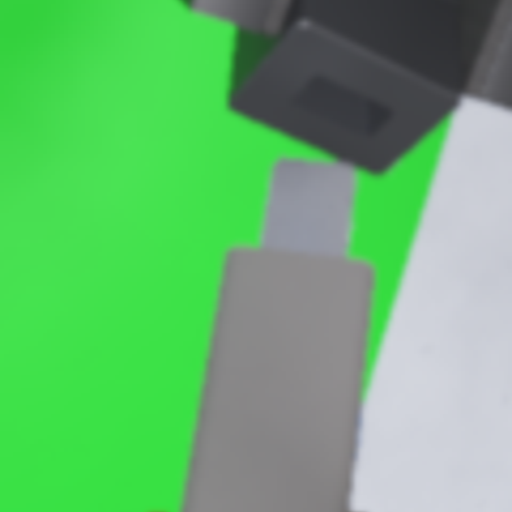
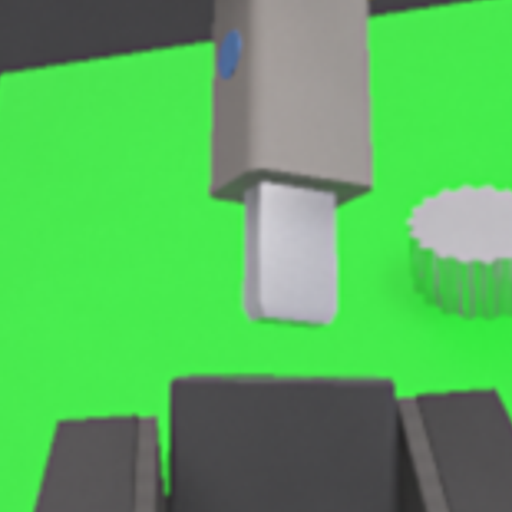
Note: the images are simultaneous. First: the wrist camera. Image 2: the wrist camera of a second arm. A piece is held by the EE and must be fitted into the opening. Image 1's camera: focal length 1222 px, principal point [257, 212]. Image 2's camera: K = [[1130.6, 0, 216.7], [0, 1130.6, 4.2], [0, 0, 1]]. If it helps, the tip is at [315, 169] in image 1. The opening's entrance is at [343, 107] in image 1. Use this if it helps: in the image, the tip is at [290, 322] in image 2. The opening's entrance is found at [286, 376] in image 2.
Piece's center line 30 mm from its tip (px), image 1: [278, 434]
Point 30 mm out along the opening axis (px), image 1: [335, 346]
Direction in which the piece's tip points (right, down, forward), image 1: [0.14, -0.86, 0.50]
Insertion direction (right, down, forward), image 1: [0.07, -0.78, 0.62]
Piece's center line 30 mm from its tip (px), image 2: [289, 56]
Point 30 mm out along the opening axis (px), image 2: [285, 77]
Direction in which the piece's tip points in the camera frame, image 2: [-0.03, 0.90, -0.43]
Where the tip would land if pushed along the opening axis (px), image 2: [290, 374]
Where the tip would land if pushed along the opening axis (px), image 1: [317, 133]

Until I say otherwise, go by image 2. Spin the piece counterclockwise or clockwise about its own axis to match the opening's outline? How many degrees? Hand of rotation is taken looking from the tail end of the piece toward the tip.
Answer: Clockwise, 31°

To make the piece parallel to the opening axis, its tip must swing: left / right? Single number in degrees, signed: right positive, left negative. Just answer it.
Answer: 0

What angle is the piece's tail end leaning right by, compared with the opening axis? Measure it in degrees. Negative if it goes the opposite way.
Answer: 0

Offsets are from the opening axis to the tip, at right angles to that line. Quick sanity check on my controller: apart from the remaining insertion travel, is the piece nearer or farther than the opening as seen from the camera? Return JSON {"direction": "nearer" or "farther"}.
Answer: {"direction": "farther"}

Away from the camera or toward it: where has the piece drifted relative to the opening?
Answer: Away from it

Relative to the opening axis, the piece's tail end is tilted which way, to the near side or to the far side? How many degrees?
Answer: Far side, 9°

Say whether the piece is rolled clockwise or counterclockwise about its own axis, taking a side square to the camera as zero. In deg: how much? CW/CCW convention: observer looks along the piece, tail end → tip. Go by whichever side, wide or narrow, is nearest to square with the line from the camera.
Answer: Counterclockwise, 27°

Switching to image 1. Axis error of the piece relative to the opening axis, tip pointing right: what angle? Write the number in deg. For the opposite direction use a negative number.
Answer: 4

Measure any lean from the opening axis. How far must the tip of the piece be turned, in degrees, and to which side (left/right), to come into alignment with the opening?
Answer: 4 degrees, left
